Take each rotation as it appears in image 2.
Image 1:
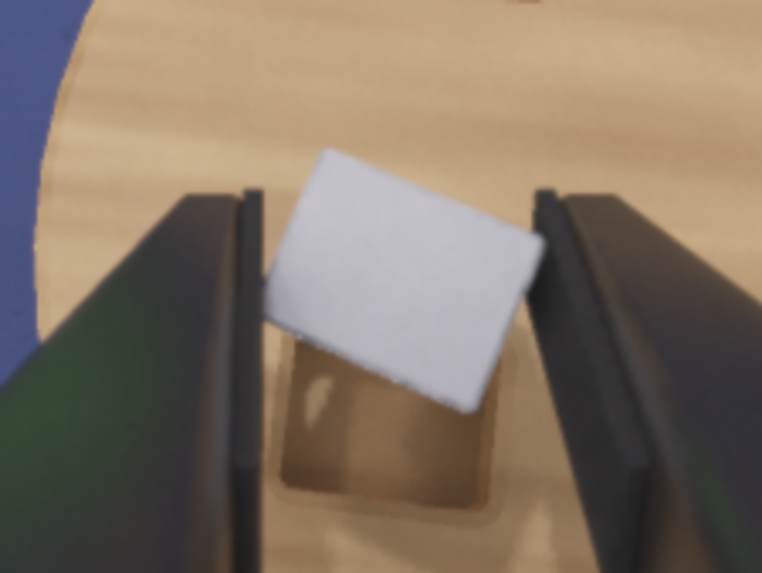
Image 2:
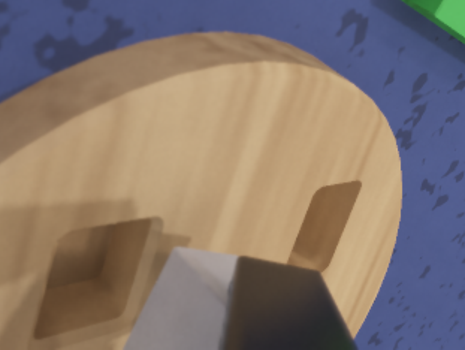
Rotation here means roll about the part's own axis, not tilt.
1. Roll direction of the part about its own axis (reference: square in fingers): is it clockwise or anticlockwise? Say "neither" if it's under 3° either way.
clockwise
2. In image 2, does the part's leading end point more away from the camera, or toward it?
away
